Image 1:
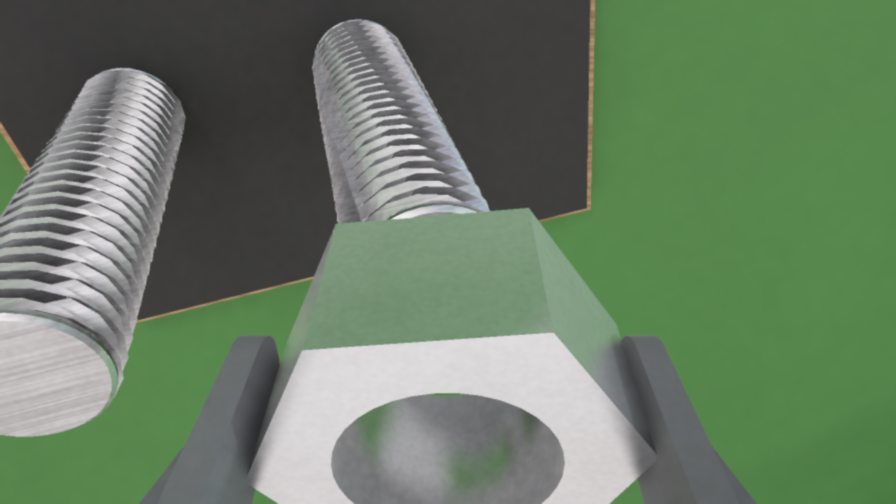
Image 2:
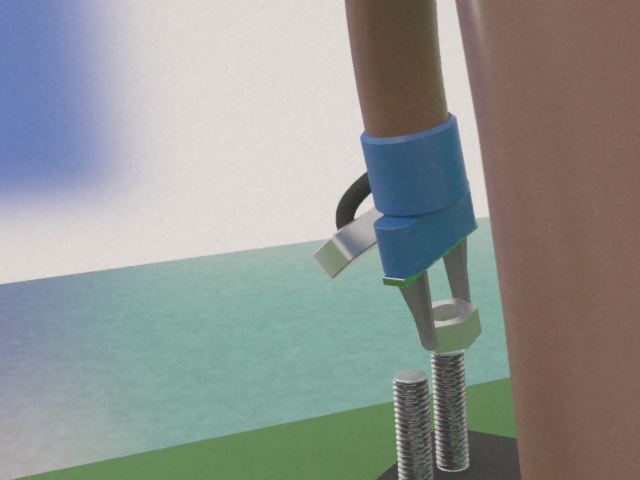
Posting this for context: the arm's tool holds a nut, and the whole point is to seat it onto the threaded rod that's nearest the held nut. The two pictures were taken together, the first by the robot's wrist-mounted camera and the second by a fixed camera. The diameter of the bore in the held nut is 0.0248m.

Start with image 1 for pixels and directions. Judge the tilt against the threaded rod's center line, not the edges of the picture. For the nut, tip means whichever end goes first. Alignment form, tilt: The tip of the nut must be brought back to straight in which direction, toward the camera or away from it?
The tip must be brought back 3° toward the camera.
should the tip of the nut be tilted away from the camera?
no
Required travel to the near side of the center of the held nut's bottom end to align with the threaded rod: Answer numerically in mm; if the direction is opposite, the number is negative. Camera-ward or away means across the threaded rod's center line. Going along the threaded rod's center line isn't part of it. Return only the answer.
+3.0
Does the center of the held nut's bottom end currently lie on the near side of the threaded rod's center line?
No
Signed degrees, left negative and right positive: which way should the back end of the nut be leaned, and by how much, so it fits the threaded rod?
+13°
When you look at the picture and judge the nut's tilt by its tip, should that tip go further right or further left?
The tip should go further left.
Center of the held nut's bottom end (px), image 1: [447, 334]
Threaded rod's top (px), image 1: [432, 277]
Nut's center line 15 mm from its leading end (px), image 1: [447, 428]
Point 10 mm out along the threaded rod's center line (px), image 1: [449, 324]
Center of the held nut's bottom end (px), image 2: [450, 337]
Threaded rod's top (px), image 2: [447, 349]
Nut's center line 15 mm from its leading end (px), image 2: [446, 319]
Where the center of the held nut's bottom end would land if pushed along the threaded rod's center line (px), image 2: [451, 349]
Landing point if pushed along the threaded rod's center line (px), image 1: [433, 293]
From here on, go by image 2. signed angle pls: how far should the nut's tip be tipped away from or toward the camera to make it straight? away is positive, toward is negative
-11°
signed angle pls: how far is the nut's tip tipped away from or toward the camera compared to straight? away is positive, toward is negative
+11°
